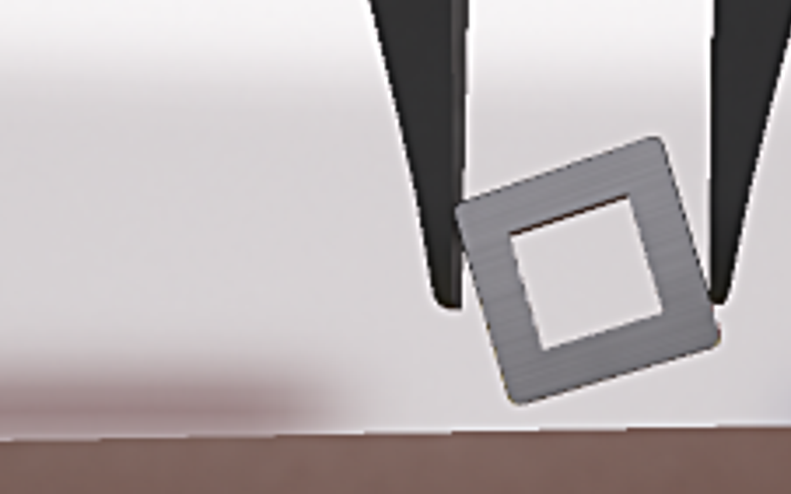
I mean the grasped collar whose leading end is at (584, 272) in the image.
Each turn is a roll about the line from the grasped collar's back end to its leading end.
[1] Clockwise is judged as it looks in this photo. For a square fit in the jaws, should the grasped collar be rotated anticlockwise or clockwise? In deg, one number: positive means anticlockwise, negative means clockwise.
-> -17

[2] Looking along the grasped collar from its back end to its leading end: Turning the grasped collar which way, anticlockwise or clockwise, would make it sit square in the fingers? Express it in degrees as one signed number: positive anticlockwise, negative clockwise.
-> 17
